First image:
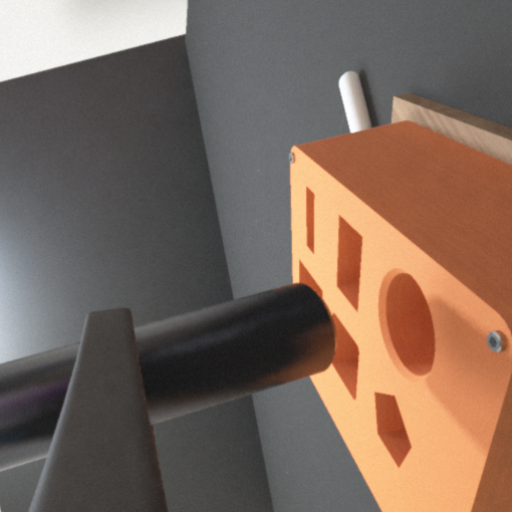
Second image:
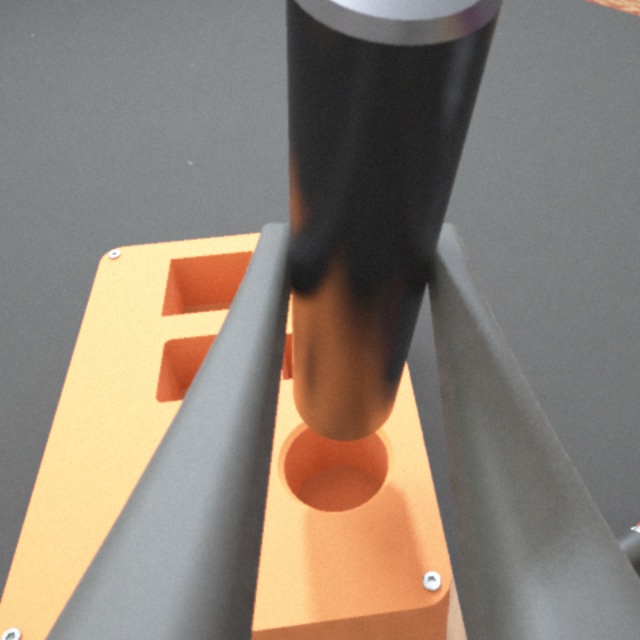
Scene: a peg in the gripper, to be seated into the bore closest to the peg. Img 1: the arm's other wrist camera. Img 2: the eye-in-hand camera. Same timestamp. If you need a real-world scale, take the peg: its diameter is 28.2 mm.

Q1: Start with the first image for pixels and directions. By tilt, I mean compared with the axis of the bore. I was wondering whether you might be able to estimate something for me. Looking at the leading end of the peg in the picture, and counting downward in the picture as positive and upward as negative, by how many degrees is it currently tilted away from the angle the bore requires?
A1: -5.1°

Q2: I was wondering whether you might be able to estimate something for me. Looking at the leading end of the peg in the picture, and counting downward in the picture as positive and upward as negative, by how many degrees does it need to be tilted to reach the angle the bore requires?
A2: +5.1°

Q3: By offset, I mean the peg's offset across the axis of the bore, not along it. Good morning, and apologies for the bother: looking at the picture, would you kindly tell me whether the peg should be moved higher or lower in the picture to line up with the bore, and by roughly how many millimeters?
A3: Lower, by 5.0 mm

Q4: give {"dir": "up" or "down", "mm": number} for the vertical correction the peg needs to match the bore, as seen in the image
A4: {"dir": "down", "mm": 5.0}

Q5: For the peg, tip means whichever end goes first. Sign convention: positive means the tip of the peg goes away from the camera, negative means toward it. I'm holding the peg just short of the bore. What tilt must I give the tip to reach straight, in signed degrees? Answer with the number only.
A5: -14.7

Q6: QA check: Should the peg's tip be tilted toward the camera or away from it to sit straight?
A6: The tip should be tilted 14.7° toward the camera.

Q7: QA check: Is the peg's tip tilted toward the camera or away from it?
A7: The tip is tilted 14.7° away from the camera.
